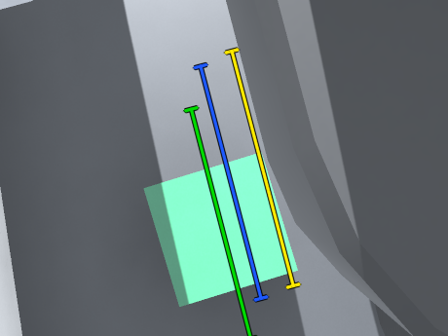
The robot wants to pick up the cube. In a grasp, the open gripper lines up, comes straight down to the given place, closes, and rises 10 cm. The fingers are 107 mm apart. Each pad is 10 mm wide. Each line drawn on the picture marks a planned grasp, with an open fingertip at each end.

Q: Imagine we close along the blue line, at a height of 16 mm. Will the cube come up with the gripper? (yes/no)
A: yes
